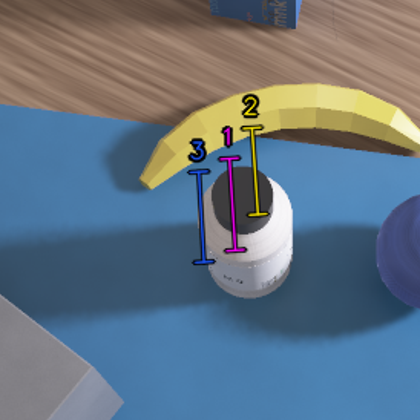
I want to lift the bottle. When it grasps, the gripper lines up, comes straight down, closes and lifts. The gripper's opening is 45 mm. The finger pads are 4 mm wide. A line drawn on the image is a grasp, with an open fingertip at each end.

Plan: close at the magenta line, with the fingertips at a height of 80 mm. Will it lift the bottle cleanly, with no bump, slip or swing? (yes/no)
yes
